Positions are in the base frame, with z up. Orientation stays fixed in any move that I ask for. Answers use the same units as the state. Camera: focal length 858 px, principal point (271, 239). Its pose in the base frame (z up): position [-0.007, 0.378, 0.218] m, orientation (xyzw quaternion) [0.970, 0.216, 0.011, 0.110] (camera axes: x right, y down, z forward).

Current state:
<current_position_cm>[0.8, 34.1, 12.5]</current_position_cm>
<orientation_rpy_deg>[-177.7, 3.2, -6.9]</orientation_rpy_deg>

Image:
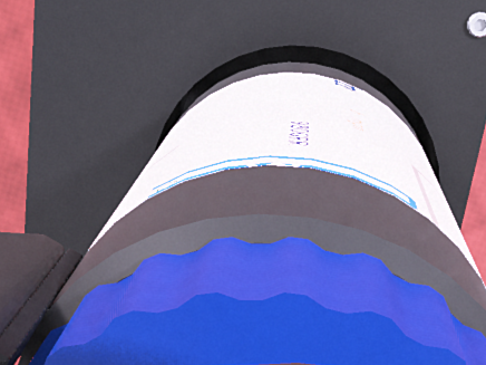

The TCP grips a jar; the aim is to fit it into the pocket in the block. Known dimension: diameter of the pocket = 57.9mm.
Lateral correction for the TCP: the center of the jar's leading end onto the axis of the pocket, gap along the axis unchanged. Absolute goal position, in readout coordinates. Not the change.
[0.8, 34.2, 12.5]

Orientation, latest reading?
[-177.7, 3.2, -6.9]

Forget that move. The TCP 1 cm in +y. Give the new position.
[0.8, 35.1, 12.5]
